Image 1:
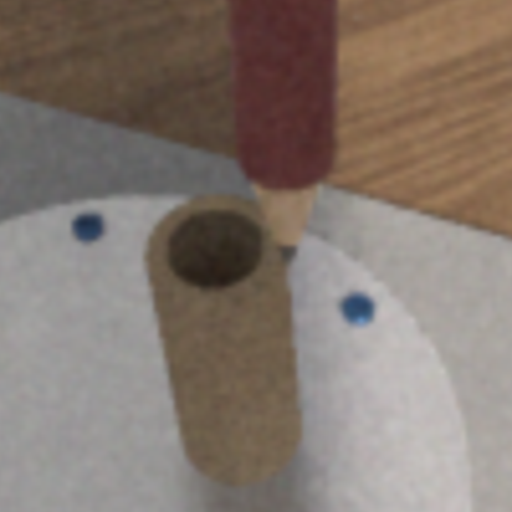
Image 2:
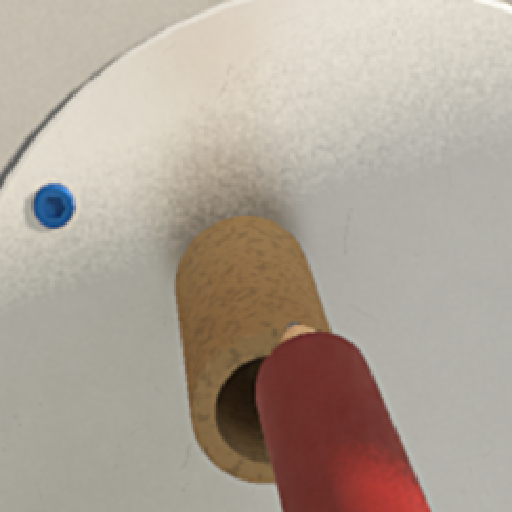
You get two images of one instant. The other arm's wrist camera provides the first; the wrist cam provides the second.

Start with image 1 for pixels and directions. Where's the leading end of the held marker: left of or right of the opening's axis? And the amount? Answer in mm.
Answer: 10 mm right
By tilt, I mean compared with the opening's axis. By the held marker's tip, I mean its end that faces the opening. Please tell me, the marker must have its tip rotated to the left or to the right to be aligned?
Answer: To the right.
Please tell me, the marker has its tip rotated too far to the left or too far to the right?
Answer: Too far to the left.
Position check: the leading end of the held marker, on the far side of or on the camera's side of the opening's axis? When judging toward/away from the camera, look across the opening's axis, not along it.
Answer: Camera's side
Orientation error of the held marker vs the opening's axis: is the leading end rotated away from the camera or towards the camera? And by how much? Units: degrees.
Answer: 1 degree away
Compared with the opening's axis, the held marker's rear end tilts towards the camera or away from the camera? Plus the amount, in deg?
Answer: 1 degree towards
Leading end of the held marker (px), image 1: (288, 260)
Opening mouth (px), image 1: (215, 248)
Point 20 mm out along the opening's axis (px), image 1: (202, 158)
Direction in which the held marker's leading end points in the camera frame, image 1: [-0.05, 0.68, 0.74]
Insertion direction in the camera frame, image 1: [-0.01, 0.68, 0.73]
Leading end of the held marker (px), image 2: (293, 326)
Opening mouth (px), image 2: (271, 409)
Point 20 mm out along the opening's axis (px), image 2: (285, 473)
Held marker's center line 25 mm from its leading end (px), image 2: (315, 393)
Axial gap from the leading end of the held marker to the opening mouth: 4 mm
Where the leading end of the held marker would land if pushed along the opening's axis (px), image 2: (290, 316)
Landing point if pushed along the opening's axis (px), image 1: (290, 276)
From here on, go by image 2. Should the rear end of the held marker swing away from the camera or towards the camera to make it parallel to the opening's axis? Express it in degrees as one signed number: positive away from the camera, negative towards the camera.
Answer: 2
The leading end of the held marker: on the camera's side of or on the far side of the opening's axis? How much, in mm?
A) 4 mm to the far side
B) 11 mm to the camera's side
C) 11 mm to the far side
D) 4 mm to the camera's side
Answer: B
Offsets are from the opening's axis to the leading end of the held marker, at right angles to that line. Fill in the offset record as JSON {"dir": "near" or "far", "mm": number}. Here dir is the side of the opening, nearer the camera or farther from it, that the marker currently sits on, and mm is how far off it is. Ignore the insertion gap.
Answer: {"dir": "near", "mm": 11}
